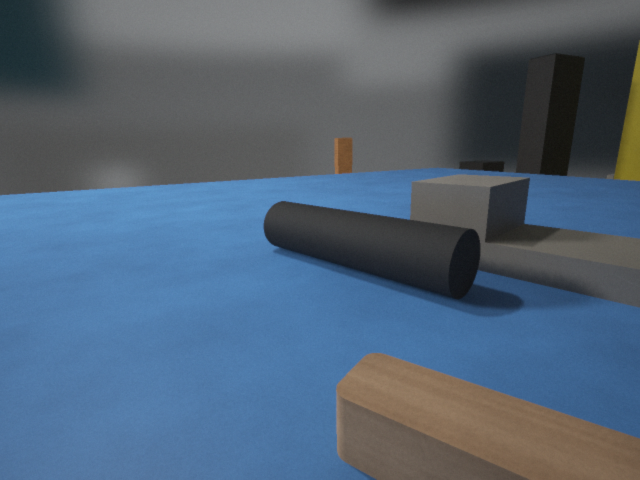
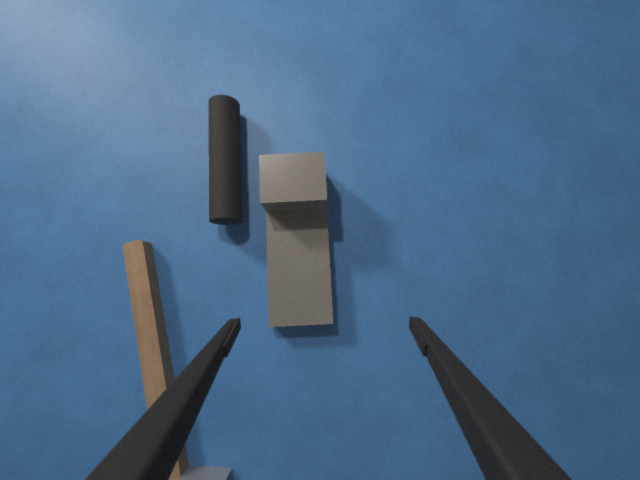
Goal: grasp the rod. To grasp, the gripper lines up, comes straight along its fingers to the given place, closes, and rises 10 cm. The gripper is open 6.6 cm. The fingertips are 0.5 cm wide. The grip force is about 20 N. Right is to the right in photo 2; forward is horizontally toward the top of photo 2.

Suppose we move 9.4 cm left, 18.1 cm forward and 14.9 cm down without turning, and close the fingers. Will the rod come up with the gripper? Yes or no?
Yes
